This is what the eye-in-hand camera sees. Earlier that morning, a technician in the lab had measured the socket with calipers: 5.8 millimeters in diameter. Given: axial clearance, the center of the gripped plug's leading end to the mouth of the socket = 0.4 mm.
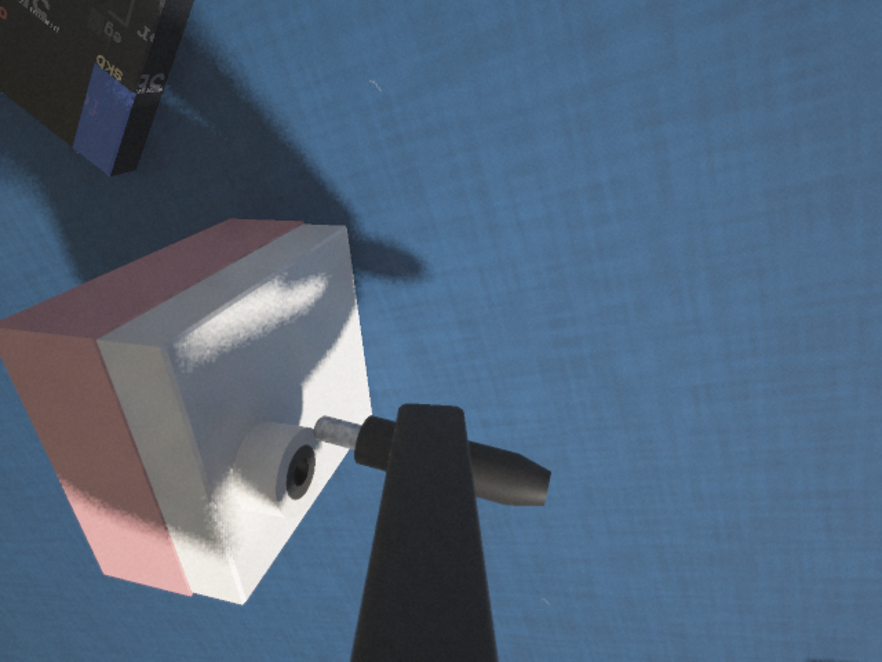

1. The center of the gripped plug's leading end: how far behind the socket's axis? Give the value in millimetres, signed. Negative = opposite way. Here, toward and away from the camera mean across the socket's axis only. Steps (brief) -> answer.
Leading end at (318, 426), socket at (301, 472)
Gap along the axis ≈ 0.4 mm
Pushed straight in, it lands at (316, 426)
Its miss has a component of 5.0 px away from the viewer
Scale that way ≈ 2.25 px/mm
Offset = 5.0 / 2.25 = 2.2 mm
So: 2.2

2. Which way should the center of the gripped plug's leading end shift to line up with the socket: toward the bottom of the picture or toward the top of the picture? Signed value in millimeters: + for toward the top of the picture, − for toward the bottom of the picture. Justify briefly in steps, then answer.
Leading end at (318, 426), socket at (301, 472)
Gap along the axis ≈ 0.4 mm
Pushed straight in, it lands at (316, 426)
Its miss has a component of 47.5 px toward the top of the picture
Scale that way ≈ 4.86 px/mm
Offset = 47.5 / 4.86 = 9.8 mm
So: -9.8

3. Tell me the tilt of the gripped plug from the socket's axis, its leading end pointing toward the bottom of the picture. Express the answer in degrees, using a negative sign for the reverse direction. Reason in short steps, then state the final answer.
Leading end at (318, 426)
50 mm back along its center line: (546, 488)
If it were straight, that would be at (549, 460)
The difference has a component of 27.4 px toward the bottom of the picture
At about 5.26 px/mm, that's 27.4 / 5.26 = 5.2 mm
Its tail end leans asin(5.2 / 50) = 6° that way, so its leading end points toward the top of the picture
So: -6

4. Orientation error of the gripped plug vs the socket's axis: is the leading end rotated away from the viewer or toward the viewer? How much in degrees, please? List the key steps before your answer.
If it were straight, the gripped plug would be seen about 62° from end-on
It's seen about 67° from end-on
Its tail end leans 67 - 62 = 5° away from the viewer, so its leading end points toward the viewer
So: toward, 5°

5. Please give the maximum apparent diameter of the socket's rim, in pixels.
29 px

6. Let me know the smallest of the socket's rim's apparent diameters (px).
13 px

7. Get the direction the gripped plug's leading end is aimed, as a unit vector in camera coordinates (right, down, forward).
[-0.96, -0.21, 0.21]

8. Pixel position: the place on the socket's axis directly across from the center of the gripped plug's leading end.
(303, 472)
